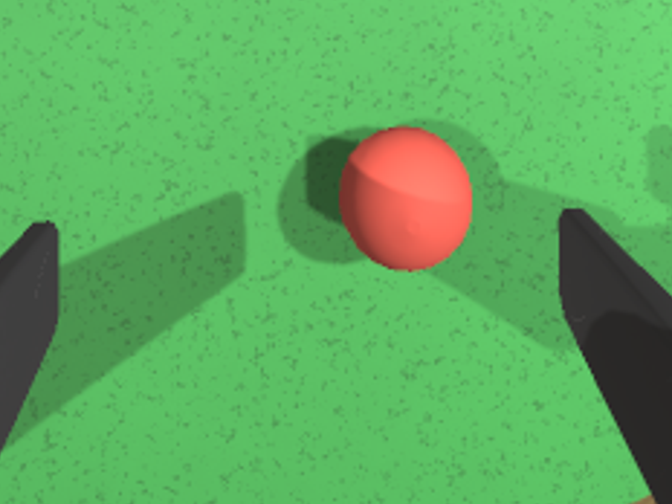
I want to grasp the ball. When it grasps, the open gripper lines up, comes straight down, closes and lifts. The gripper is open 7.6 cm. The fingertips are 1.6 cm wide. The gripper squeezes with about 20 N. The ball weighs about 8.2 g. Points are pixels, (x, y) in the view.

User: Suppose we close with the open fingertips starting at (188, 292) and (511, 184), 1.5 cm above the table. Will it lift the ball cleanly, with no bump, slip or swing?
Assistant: Yes
